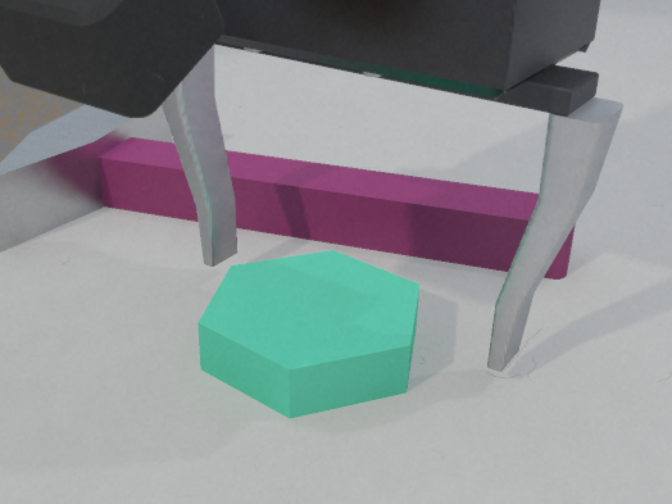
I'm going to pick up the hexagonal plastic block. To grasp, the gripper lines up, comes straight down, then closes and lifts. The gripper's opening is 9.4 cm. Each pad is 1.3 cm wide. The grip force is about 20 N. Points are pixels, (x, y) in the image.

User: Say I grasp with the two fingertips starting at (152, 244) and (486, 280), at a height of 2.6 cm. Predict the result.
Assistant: The fingers miss it, and close on air.
